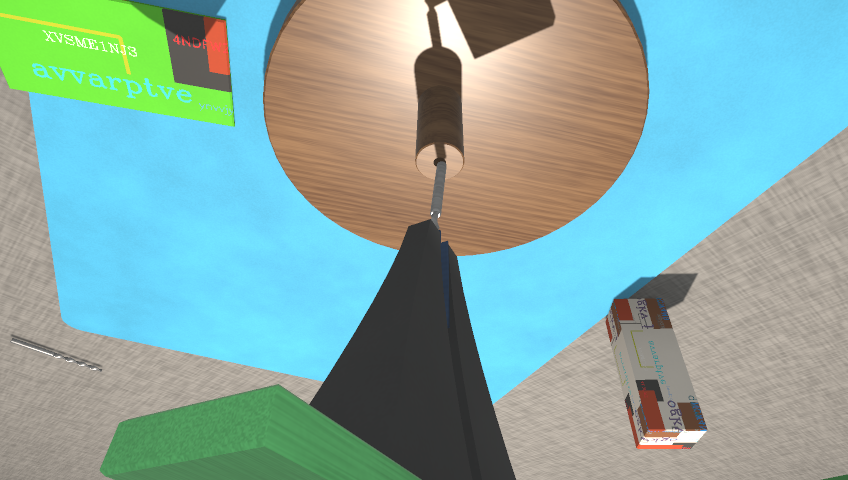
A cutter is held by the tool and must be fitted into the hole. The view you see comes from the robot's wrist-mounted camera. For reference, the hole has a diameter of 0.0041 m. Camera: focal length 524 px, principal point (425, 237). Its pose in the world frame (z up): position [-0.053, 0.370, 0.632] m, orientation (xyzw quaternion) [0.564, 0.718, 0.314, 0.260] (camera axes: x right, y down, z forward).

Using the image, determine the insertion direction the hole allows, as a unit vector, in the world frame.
[0.00, 0.00, -1.00]

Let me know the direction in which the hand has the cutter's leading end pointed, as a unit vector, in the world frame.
[0.12, 0.10, -0.99]

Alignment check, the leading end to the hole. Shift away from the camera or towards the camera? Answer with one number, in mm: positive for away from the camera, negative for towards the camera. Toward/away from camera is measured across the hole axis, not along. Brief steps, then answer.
Leading end at (441, 165), hole at (439, 162)
Gap along the axis ≈ 2.6 mm
Pushed straight in, it lands at (441, 159)
Its miss has a component of 2.6 px towards the camera
Scale that way ≈ 2.42 px/mm
Offset = 2.6 / 2.42 = 1.1 mm
So: 1.1

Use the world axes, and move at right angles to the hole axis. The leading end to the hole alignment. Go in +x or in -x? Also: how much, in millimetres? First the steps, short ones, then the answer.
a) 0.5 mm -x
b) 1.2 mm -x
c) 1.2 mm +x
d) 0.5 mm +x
Move right ≈ -0.7 mm, along [-0.25, 0.97, 0.00]
Move away from the camera ≈ 1.1 mm, along [0.97, 0.25, 0.00]
x: -0.7 × -0.25 + 1.1 × 0.97 = 1.2 mm
So: c

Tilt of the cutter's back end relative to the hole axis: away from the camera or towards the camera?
towards

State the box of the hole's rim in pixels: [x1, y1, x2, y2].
[433, 157, 446, 167]

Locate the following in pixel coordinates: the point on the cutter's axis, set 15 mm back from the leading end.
(438, 192)

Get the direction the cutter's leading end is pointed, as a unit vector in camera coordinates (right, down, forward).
[0.09, -0.64, 0.76]

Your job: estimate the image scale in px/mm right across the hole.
3.1

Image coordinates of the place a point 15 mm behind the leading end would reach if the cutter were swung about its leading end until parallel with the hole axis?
(441, 197)

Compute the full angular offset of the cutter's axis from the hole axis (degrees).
9
